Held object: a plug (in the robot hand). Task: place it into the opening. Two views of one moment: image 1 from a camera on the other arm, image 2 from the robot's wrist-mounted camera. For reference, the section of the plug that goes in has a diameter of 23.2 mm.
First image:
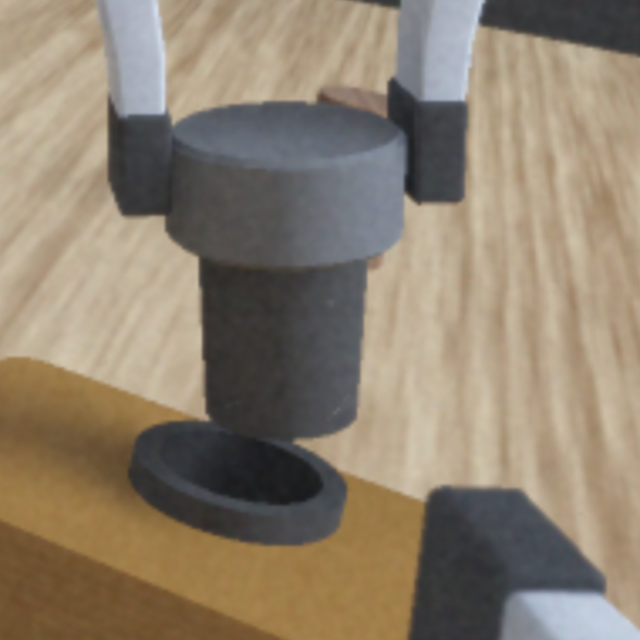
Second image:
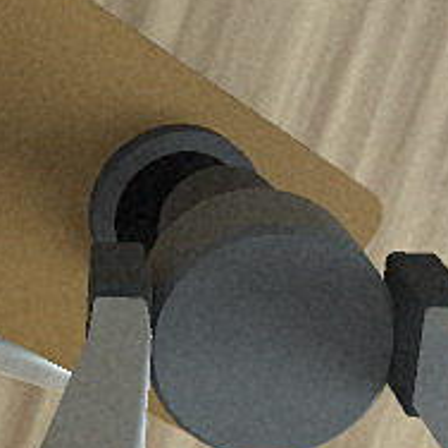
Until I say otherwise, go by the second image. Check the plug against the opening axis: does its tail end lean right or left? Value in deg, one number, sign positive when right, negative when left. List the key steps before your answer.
Leading end at (223, 227)
30 mm back along its center line: (256, 306)
If it were straight, that would be at (297, 307)
The difference has a component of 40.4 px left
At about 6.83 px/mm, that's 40.4 / 6.83 = 5.9 mm
Its tail end leans asin(5.9 / 30) = 11° that way, so its leading end points right
=> -11
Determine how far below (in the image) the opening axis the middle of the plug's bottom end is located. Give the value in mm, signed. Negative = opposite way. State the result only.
-1.1
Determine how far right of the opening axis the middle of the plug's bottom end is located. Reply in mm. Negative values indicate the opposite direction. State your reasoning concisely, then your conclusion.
Leading end at (223, 227), opening at (181, 217)
Gap along the axis ≈ 9.0 mm
Pushed straight in, it lands at (205, 208)
Its miss has a component of 23.8 px right
Scale that way ≈ 5.51 px/mm
Offset = 23.8 / 5.51 = 4.3 mm
=> 4.3
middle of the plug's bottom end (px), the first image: (280, 409)
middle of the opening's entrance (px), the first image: (240, 466)
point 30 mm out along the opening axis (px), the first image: (284, 273)
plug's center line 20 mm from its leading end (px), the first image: (282, 278)
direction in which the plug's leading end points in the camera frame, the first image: [0.06, 0.95, 0.30]
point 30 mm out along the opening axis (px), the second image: (244, 290)
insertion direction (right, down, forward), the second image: [-0.23, -0.25, 0.94]
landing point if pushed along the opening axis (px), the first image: (267, 466)
